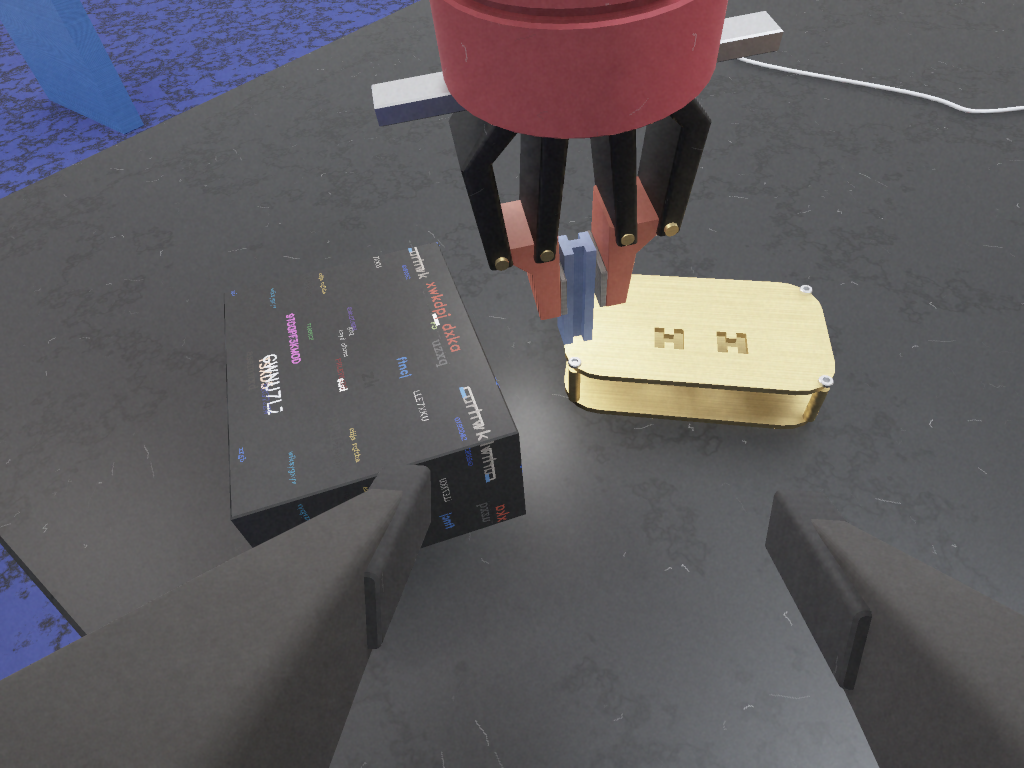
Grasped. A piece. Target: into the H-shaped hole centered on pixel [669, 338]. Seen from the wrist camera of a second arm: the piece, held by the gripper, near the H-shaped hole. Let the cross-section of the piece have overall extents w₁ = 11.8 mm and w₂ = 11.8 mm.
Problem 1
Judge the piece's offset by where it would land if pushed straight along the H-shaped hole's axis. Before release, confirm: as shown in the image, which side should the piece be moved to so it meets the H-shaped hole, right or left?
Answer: Right
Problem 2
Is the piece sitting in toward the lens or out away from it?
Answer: in
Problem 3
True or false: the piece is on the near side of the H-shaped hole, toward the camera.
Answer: True
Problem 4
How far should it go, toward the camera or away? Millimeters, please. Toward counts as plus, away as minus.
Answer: -10.8 mm
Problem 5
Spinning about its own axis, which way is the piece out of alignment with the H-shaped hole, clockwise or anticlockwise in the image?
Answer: It's out anticlockwise.
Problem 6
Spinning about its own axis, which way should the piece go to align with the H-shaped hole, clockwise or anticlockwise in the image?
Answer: It should go clockwise.
